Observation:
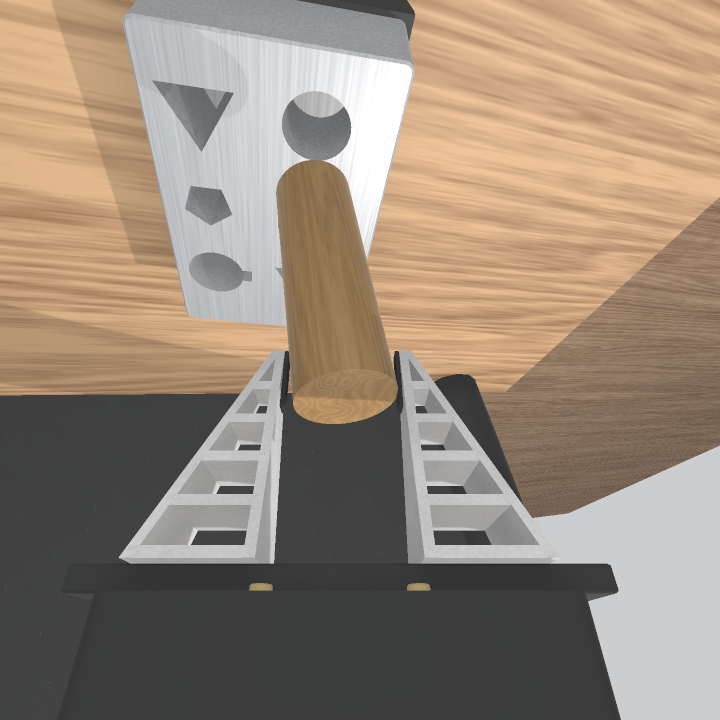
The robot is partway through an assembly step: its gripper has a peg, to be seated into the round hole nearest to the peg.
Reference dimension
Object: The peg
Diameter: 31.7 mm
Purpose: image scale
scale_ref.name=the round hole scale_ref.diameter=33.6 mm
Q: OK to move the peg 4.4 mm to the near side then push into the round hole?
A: No. Tilt the peg's back end 8.0 degrees left, pivoting on its tip. Then make that move, and slide it straight in.
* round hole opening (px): (316, 128)
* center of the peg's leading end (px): (313, 194)
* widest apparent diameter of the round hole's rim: 71 px
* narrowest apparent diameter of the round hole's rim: 67 px
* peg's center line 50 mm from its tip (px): (326, 275)
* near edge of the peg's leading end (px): (315, 159)
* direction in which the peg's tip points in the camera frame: [-0.14, -0.81, 0.57]
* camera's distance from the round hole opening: 24.1 cm
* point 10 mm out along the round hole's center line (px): (315, 139)
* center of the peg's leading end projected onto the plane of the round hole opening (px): (317, 137)
